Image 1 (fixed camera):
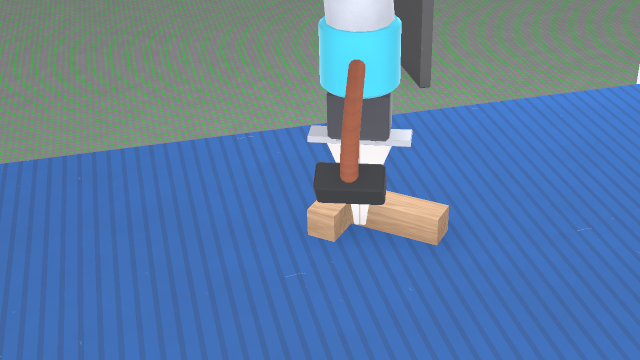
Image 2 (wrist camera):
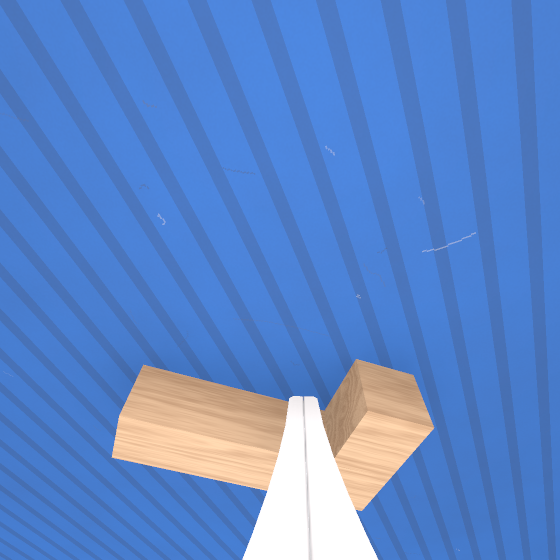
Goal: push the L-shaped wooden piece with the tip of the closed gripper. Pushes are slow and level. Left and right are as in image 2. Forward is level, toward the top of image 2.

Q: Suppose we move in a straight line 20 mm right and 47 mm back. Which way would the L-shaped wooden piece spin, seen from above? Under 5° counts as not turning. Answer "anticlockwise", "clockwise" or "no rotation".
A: clockwise

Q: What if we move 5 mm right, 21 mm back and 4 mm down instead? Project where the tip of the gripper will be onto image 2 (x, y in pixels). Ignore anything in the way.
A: (313, 426)

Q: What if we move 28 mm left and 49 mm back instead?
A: (239, 471)

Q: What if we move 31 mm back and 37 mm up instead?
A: (303, 544)
